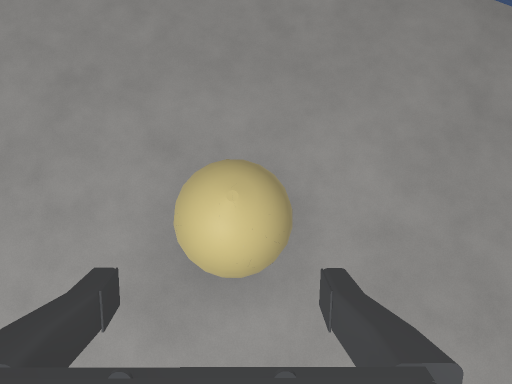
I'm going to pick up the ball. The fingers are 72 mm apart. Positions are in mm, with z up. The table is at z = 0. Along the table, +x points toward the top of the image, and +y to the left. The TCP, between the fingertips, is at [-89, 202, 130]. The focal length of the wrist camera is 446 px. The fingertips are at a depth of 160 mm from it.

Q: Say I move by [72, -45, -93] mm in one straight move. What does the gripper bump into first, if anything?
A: The ball

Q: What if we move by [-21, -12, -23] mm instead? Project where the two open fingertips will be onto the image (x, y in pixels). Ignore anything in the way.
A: [158, 352] and [343, 352]

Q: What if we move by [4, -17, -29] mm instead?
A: [179, 289] and [348, 290]
